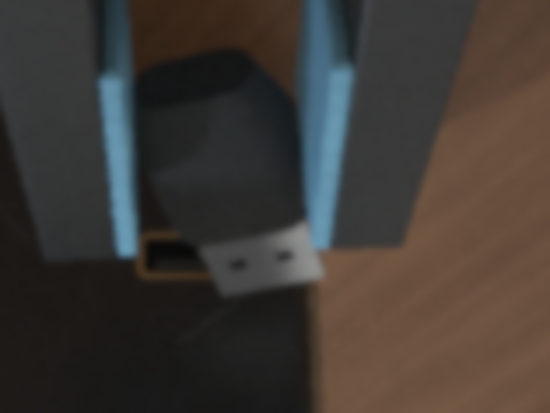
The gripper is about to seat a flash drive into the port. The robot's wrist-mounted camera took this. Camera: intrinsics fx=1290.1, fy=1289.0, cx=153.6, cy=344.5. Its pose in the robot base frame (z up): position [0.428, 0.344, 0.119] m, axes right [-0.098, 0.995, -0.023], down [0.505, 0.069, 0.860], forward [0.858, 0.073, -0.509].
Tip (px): (272, 271)
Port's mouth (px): (196, 255)
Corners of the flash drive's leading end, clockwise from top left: (220, 265), (322, 246), (325, 278), (222, 297)
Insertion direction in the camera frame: [0.04, 0.51, 0.86]
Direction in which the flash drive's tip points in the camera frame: [0.30, 0.50, 0.81]
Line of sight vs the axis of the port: 35°
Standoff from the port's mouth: 4.6 mm
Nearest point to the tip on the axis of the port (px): (195, 233)
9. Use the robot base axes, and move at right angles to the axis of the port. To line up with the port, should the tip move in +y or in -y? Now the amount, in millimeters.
-y, 8.6 mm
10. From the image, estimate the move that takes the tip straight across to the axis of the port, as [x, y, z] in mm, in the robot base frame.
[1.2, -8.6, -5.5]
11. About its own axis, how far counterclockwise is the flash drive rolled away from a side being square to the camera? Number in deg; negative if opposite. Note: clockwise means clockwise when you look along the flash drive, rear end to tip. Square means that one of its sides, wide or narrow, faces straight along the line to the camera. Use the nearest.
-15
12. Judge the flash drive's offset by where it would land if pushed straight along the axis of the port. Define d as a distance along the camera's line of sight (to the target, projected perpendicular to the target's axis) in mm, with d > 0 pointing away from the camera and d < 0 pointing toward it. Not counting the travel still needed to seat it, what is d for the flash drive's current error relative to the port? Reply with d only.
-5.2
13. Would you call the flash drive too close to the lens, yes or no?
Yes
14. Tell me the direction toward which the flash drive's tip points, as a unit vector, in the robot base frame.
[0.92, 0.39, 0.01]
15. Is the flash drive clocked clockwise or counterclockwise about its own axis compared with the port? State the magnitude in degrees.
Counterclockwise, 2°
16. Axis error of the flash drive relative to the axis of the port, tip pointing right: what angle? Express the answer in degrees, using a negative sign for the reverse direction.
15
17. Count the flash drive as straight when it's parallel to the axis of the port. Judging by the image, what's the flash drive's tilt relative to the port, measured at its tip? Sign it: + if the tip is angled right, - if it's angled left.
15°
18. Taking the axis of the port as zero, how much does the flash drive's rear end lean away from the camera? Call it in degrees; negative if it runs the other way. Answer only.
0
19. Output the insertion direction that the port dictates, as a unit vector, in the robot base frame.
[0.99, 0.14, 0.00]
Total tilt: 15°
